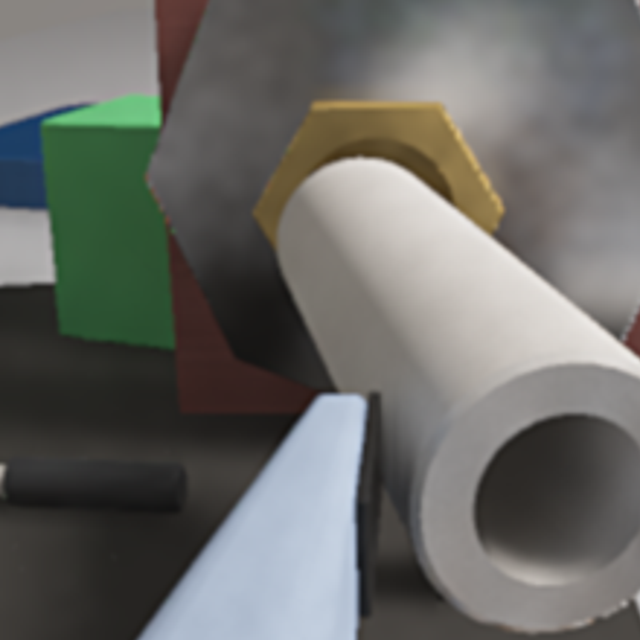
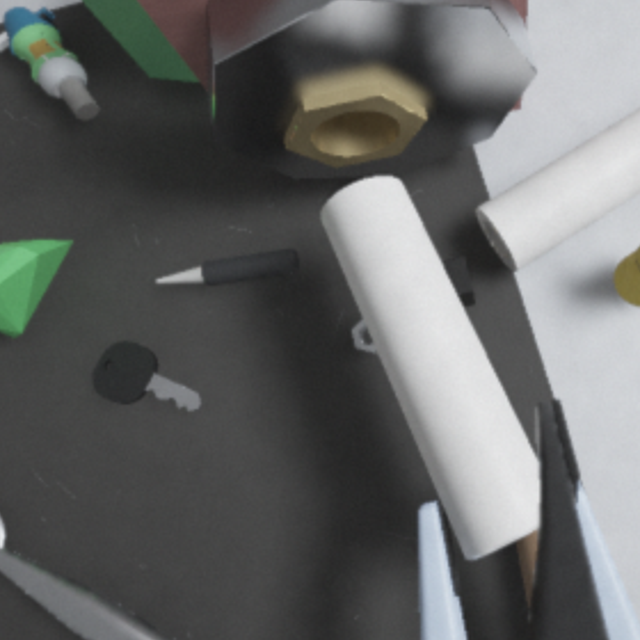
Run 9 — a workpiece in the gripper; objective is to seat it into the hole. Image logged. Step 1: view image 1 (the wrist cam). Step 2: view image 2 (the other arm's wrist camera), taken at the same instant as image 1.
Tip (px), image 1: (359, 240)
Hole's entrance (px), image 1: (377, 213)
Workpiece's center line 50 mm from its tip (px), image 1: (418, 314)
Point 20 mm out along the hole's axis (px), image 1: (372, 240)
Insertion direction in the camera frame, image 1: [0.01, -0.44, 0.90]
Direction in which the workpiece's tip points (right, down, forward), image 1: [-0.23, -0.38, 0.90]
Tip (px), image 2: (362, 203)
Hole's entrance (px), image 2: (356, 134)
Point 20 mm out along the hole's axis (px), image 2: (365, 184)
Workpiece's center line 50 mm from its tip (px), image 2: (421, 331)
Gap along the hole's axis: 27.6 mm
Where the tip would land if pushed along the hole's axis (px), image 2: (350, 133)
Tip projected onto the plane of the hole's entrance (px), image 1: (368, 204)

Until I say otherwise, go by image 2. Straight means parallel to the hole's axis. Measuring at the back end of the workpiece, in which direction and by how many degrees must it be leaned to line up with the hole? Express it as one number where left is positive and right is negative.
+13°

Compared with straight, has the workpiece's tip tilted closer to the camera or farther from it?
Farther from the camera.

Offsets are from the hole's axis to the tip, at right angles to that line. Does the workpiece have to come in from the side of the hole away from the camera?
No

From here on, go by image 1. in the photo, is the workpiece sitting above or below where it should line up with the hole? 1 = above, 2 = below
1

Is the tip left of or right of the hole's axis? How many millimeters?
Left, 1.8 mm

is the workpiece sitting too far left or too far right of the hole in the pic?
too far left

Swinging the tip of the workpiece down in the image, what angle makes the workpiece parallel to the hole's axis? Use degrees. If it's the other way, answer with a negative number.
-3

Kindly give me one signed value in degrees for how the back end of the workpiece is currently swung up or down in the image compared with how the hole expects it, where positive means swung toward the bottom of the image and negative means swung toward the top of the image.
-3°
